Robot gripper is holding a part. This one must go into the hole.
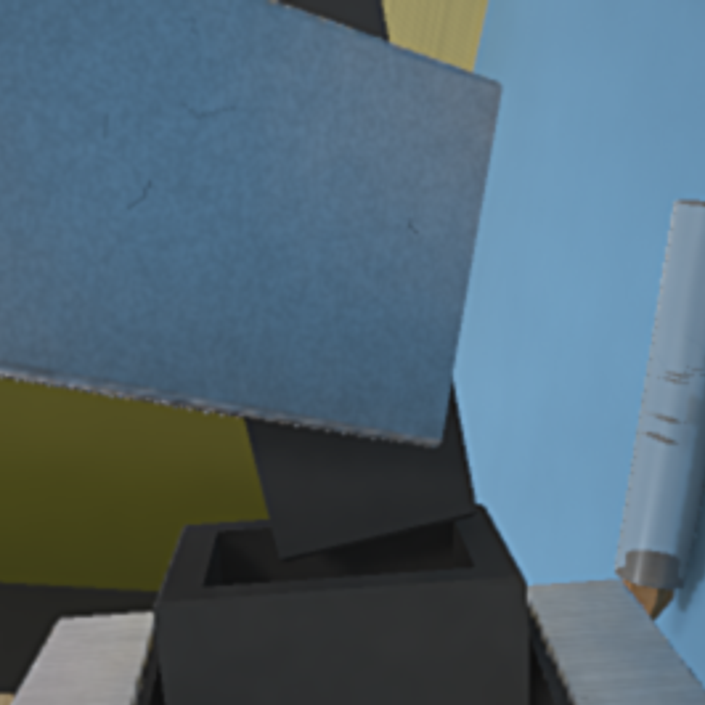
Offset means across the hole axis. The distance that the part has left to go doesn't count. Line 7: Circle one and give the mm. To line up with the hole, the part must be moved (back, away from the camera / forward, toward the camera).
Forward, toward the camera, 1.6 mm

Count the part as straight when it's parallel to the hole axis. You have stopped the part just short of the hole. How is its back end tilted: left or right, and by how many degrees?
Left, 9°

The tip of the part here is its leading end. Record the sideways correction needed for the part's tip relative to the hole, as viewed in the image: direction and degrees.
Left, 9°

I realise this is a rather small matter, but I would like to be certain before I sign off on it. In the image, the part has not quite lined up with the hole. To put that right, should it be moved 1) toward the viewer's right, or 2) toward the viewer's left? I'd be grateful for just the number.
2

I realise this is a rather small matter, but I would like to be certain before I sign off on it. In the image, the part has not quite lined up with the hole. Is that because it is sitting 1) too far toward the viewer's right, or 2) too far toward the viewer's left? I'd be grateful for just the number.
1
